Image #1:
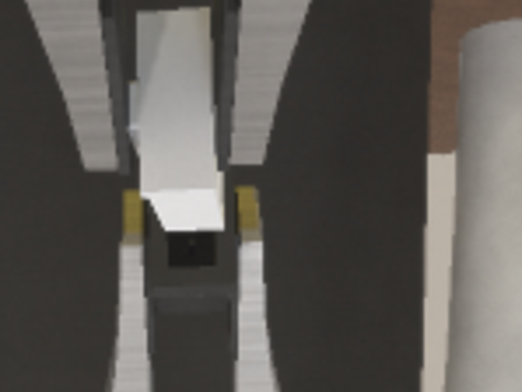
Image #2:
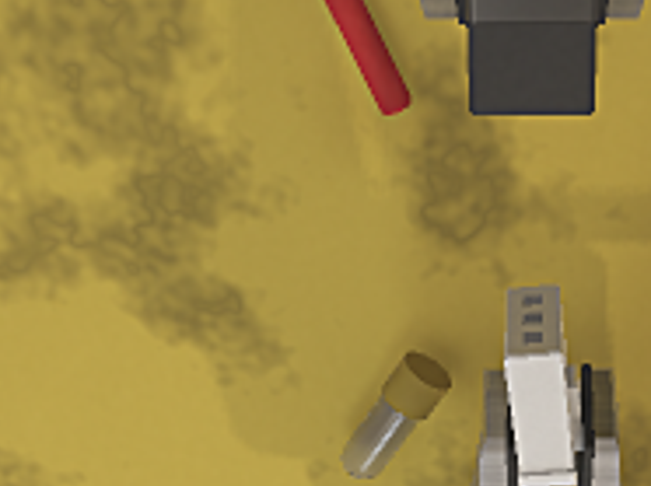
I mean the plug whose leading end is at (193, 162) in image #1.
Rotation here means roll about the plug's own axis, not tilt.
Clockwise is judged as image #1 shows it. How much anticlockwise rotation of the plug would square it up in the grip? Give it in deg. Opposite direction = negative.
0
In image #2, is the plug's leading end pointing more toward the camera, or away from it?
toward
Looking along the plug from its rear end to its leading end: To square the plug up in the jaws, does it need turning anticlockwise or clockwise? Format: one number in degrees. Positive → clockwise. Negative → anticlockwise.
0
